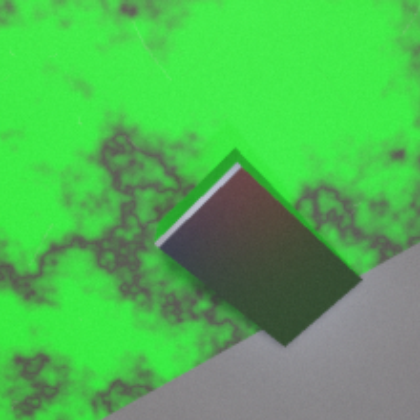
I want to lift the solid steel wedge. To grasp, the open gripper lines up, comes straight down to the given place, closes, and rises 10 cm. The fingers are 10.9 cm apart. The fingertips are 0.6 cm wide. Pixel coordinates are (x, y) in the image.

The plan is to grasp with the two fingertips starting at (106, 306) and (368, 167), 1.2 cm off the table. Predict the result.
It's held firmly, and lifts cleanly.
